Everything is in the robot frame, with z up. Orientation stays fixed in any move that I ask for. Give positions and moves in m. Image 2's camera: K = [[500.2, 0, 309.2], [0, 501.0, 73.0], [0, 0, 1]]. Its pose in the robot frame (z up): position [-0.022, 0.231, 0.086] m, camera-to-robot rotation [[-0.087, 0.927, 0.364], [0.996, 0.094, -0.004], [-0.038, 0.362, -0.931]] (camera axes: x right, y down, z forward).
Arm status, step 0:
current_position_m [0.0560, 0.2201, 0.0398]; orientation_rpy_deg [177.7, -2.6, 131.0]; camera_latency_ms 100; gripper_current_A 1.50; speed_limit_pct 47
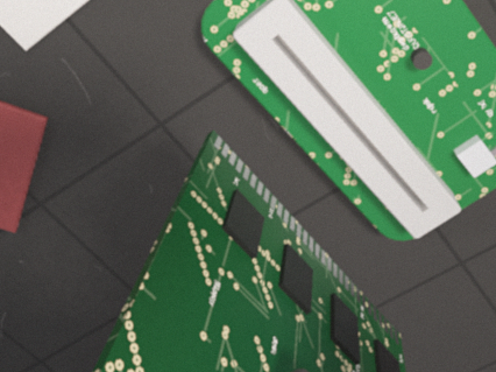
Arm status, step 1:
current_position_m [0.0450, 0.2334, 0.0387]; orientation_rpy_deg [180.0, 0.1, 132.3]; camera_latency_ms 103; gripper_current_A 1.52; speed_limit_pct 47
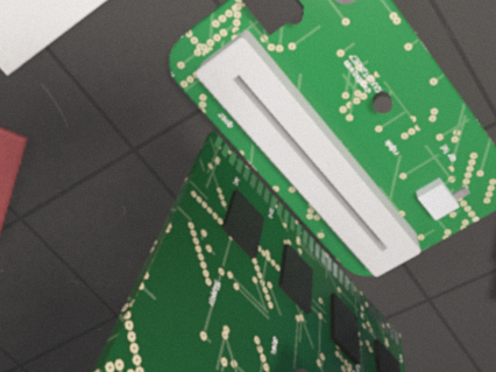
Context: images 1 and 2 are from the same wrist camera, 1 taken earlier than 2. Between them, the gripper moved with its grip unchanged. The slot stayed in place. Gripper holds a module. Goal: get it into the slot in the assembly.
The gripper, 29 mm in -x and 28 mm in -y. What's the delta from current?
[-0.0290, -0.0280, 0.0000]
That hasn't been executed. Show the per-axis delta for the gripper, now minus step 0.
[-0.0110, 0.0133, -0.0011]
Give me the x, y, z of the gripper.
[0.0450, 0.2334, 0.0387]
